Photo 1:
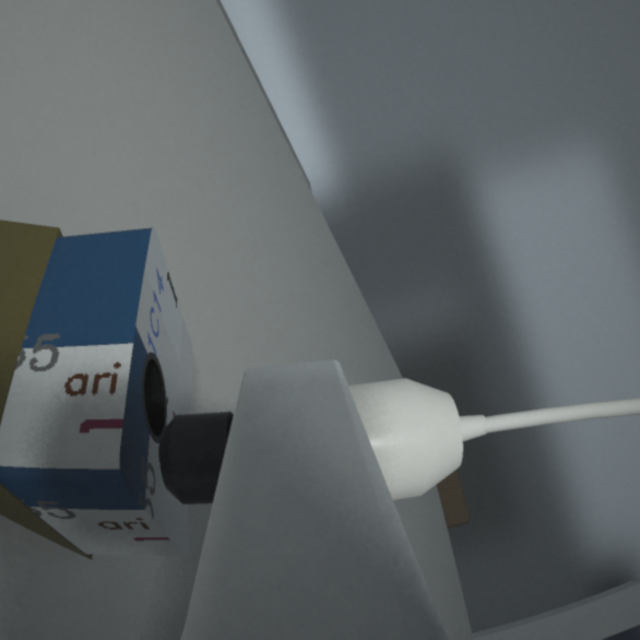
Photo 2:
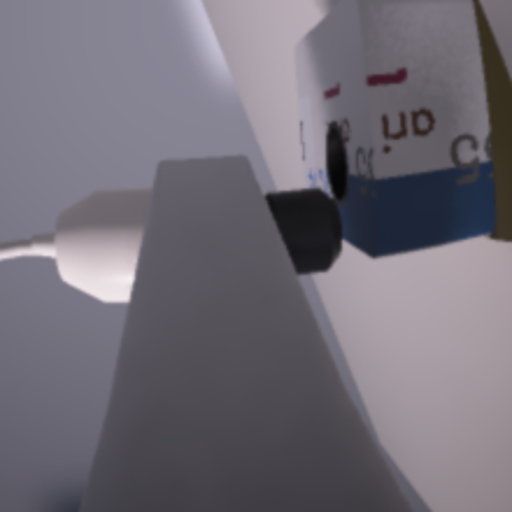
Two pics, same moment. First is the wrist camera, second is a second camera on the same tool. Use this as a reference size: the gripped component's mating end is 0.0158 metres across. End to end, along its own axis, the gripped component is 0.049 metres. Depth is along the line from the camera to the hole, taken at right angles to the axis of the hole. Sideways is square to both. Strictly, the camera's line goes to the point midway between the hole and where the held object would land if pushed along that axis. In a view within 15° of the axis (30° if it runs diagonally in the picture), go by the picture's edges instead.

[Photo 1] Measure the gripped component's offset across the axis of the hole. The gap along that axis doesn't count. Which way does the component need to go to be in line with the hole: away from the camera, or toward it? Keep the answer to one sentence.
It needs to go away from the camera.

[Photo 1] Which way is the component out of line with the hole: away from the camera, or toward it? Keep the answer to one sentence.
It is out of line toward the camera.

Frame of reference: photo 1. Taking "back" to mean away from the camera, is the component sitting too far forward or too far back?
too far forward

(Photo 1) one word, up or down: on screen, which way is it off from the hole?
down

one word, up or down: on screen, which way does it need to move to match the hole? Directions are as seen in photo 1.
up
